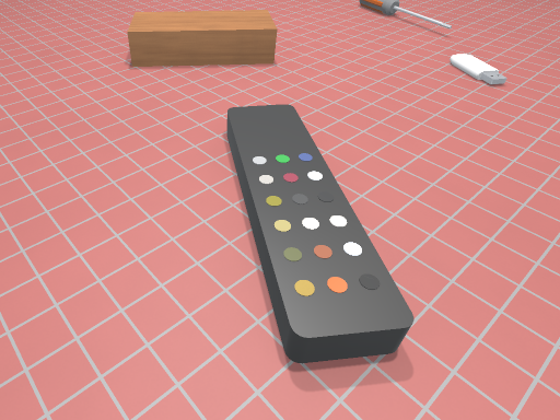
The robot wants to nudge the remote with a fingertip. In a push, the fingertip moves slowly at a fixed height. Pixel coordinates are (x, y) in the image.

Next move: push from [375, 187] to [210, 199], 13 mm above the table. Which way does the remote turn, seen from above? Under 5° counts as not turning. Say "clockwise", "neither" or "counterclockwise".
clockwise
